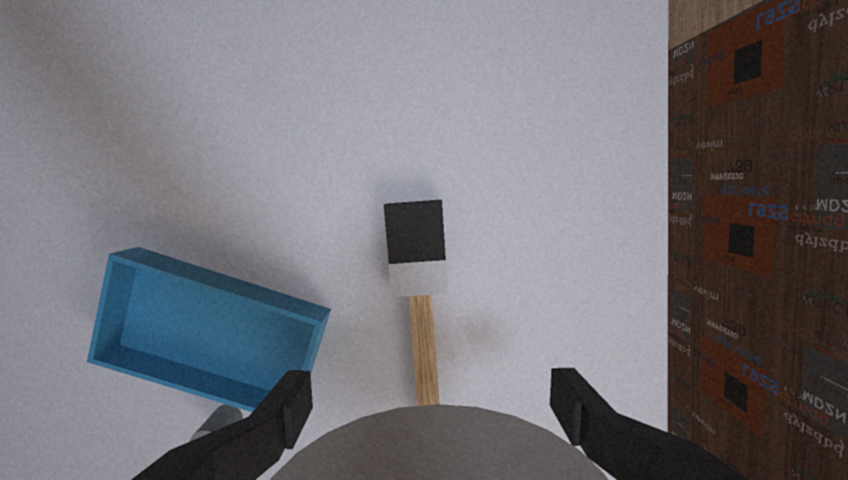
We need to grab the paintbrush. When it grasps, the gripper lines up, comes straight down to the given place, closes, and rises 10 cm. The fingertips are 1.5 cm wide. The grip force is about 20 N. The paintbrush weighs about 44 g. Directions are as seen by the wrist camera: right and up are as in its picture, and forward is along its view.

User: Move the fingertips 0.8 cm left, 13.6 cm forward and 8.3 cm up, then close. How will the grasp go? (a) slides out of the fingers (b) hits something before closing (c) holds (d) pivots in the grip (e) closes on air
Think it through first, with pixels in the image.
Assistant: Open fingertips: (357, 203) and (475, 202)
Their height above the table: 0.7 cm
Way in: clear.
The fingers overlap it by 0.5 cm from their tips.
Width at the pads: 4.3 cm
Once gripped, the pads press on it head-on.
Weight: about 44 g
Center of mass: (420, 301), 7.5 cm horizontally from the middle of where it's gripped
The pads can hold that.
Answer: c

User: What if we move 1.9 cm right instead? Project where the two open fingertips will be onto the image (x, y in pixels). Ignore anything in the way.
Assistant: (364, 389) and (601, 386)

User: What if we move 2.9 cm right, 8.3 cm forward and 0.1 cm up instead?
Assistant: (403, 330) and (549, 328)

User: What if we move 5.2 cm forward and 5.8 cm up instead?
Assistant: (343, 233) and (514, 232)

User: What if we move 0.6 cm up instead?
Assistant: (312, 371) and (549, 369)
